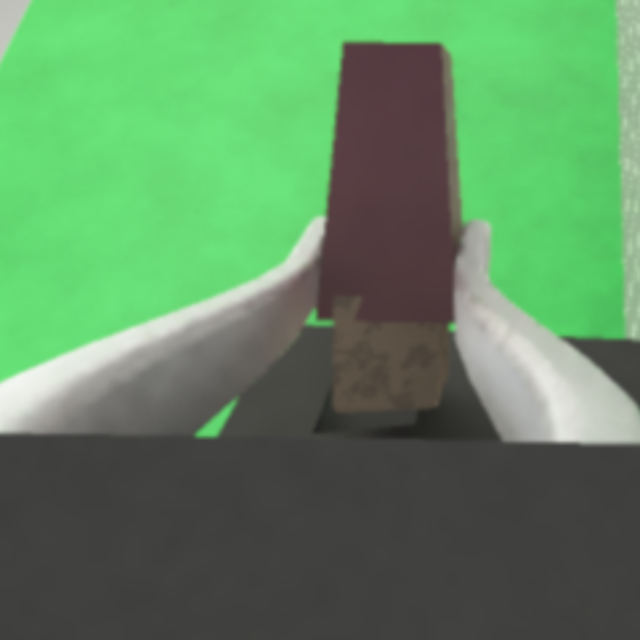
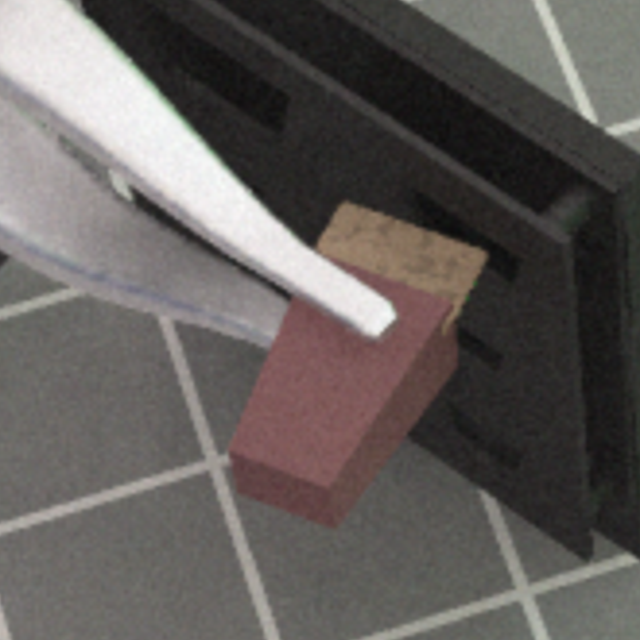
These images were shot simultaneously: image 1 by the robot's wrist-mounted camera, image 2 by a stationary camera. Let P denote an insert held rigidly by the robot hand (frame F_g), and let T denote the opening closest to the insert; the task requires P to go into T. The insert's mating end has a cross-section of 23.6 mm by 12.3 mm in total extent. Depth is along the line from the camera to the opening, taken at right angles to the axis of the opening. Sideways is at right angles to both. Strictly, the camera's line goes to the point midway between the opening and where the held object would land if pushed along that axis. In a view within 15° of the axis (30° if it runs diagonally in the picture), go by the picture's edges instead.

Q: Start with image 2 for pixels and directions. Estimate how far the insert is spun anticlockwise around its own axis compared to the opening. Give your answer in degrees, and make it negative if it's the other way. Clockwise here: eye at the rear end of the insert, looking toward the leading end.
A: 0

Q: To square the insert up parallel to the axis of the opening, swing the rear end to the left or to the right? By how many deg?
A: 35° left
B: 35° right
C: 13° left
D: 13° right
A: C

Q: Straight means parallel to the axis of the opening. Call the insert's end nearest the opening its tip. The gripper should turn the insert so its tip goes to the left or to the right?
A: So the tip goes to the right.

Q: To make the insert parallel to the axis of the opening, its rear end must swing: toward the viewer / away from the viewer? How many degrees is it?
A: away, 8°

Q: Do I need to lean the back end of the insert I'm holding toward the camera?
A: No.

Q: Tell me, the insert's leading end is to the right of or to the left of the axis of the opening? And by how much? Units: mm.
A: left, 4 mm

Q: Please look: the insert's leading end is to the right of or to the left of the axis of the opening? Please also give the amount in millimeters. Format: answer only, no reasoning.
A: left, 4 mm

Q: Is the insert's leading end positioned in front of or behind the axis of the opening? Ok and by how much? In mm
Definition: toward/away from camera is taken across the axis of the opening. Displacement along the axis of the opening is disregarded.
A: behind, 6 mm
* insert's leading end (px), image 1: (396, 391)
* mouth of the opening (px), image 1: (375, 390)
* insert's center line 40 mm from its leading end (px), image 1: (399, 86)
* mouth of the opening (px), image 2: (462, 241)
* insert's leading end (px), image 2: (419, 249)
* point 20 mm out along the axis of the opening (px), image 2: (372, 333)
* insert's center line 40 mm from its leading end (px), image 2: (297, 463)
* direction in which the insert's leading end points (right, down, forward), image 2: [0.39, -0.79, 0.48]
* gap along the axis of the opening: 3 mm
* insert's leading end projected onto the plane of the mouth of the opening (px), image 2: (433, 234)
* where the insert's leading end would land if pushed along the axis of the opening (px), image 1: (396, 413)
